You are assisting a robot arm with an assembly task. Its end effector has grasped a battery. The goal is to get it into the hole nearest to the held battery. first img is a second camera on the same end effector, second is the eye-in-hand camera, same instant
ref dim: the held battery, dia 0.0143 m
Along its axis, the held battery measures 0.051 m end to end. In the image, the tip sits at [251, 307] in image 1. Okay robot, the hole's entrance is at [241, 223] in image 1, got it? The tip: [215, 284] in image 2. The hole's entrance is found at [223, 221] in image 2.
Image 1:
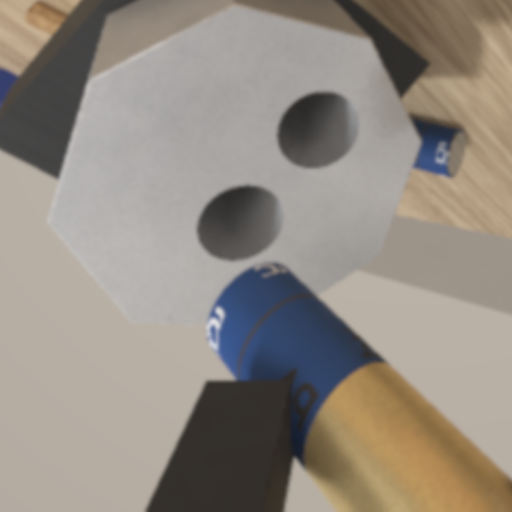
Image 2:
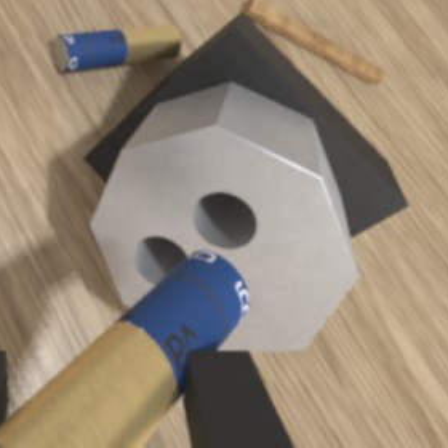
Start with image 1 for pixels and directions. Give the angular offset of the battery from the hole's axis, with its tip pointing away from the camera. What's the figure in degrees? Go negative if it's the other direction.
-2.2
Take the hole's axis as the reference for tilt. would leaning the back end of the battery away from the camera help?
no
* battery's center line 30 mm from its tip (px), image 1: [382, 452]
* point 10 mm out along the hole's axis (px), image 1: [248, 257]
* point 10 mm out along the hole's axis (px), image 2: [218, 245]
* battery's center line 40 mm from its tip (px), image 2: [71, 437]
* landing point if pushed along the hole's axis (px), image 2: [227, 223]
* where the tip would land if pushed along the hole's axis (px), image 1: [235, 222]
